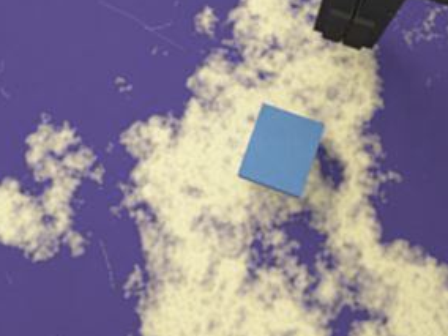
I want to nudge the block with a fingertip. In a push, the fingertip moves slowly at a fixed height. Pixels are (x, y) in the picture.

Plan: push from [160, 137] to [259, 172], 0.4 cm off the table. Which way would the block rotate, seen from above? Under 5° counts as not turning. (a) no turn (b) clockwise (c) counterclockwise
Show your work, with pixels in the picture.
In the picture, it goes mostly right.
The center of mass is at [280, 151].
The push's line passes below the center of mass.
Pushing right, below the center of mass, turns it counterclockwise.
Answer: c
